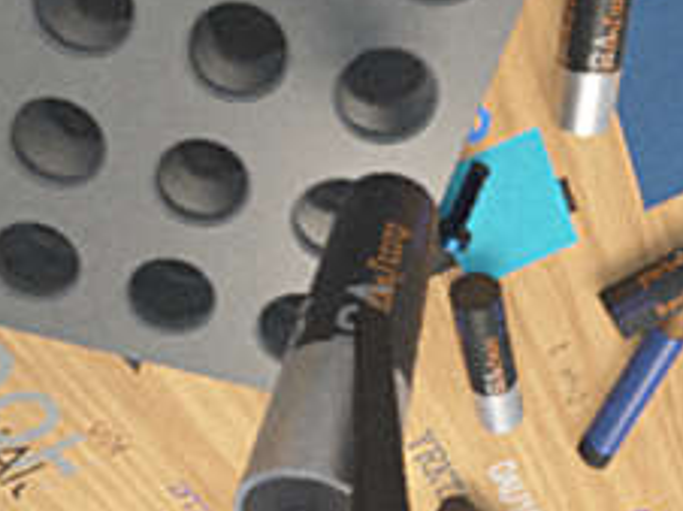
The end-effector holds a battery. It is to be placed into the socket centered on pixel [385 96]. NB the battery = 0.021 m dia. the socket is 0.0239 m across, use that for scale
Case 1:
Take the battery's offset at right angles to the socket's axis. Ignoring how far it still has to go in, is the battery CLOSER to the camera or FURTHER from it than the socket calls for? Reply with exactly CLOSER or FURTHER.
FURTHER

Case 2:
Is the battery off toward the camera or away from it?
away

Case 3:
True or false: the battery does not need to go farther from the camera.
True

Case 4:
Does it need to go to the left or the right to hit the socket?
right

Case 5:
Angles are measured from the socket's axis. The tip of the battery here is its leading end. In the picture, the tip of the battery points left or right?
right

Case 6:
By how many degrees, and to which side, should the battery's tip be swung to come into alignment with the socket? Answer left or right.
11 degrees, left

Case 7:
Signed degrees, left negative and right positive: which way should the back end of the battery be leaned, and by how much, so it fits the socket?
+11°

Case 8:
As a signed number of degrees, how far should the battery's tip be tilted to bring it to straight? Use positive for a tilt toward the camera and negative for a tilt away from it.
-4°

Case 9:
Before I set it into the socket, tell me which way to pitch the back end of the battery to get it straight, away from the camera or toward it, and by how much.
Toward the camera by 4°

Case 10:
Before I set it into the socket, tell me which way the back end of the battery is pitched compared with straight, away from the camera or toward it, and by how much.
Away from the camera by 4°
